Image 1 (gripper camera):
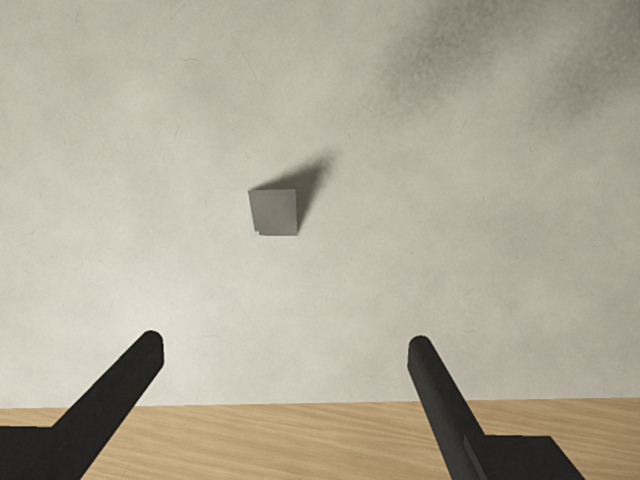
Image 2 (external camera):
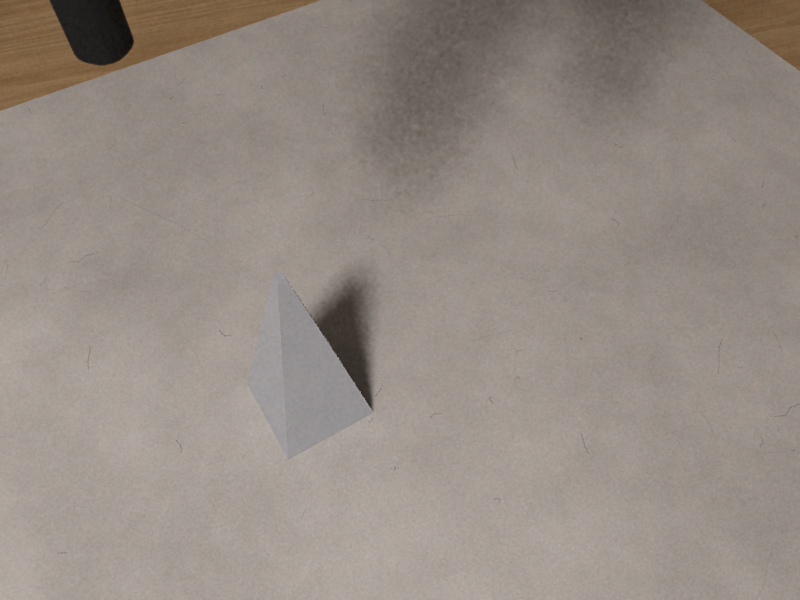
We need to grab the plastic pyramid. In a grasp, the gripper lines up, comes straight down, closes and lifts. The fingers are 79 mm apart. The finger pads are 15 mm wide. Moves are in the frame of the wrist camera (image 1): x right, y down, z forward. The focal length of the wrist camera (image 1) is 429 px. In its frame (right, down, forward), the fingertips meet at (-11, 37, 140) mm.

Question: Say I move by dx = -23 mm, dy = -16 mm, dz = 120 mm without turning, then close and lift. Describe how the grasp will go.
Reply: The fingers miss it, and close on air.

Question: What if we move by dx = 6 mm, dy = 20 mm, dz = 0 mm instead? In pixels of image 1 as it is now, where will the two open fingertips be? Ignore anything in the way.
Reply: (184, 409) and (425, 414)

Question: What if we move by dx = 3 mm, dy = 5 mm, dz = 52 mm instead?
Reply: (214, 332) and (391, 335)

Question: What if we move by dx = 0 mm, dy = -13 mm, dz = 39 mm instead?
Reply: (199, 295) and (389, 298)

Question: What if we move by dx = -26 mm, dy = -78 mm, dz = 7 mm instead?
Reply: (95, 117) and (326, 121)

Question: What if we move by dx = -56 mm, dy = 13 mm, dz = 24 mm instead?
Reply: (40, 367) and (247, 371)

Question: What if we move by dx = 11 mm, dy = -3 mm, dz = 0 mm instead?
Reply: (198, 340) and (440, 345)

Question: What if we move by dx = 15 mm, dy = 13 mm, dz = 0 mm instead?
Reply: (210, 391) and (452, 395)
